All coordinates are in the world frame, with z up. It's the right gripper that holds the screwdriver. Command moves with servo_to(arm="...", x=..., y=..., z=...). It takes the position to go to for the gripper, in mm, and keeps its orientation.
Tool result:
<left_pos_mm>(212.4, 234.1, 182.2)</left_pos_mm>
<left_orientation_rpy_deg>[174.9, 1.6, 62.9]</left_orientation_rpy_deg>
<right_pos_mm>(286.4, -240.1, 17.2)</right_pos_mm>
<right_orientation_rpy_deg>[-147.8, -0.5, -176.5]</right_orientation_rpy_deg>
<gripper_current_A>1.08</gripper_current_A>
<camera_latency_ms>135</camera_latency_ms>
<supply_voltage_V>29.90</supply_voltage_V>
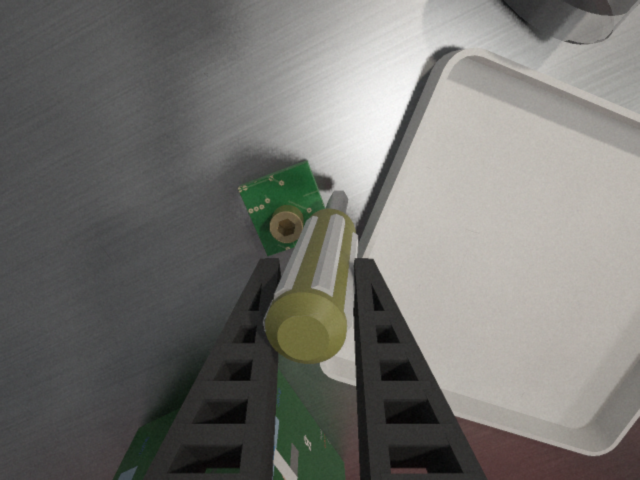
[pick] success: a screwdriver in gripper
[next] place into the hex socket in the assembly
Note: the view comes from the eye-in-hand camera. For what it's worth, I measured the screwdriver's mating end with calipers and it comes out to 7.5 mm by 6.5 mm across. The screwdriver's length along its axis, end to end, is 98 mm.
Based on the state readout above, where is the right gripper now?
(286.4, -240.1, 17.2)
